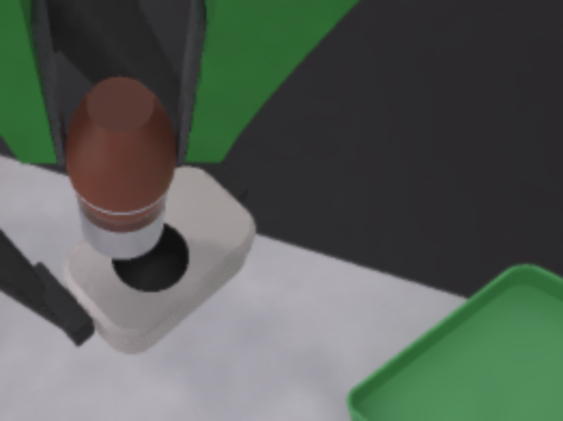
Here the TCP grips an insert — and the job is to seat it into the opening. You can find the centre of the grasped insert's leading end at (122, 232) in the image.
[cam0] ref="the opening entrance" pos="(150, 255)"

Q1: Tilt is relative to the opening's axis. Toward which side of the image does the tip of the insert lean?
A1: Left
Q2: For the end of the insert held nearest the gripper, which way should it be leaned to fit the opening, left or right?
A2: left
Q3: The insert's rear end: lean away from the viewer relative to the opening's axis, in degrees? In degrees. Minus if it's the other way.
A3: 1.5
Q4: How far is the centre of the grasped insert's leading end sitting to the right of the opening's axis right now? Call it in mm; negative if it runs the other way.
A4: -6.6
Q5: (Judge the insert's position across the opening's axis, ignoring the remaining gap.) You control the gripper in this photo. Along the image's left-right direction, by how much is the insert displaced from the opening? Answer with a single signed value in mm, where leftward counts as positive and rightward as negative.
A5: +6.6 mm
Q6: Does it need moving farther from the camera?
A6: No.
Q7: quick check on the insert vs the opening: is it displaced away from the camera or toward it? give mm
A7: away from the camera, 1.0 mm
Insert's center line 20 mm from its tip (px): (121, 182)
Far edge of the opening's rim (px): (149, 221)
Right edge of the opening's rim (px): (188, 254)
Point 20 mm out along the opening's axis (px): (151, 216)
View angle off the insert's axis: 29.1 degrees
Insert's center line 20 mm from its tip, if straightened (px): (118, 184)
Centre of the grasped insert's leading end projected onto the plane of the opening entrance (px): (123, 252)
